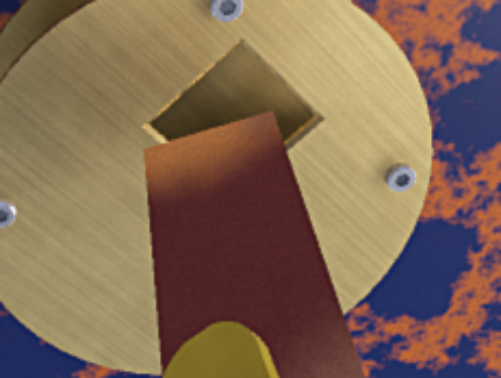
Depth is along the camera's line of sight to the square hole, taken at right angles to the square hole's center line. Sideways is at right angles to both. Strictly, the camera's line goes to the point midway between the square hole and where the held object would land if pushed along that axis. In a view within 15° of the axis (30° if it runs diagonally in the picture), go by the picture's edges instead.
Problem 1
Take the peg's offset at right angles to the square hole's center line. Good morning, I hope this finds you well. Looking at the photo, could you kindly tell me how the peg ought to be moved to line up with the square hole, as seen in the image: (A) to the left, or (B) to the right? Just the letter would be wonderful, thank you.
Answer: B

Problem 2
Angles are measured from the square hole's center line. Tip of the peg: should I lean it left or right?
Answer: Left.

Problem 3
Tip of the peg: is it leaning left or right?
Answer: Right.

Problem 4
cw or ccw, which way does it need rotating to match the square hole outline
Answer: ccw

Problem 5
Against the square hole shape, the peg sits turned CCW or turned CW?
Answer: CW

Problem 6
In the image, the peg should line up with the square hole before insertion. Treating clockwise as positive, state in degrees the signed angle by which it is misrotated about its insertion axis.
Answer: +24°
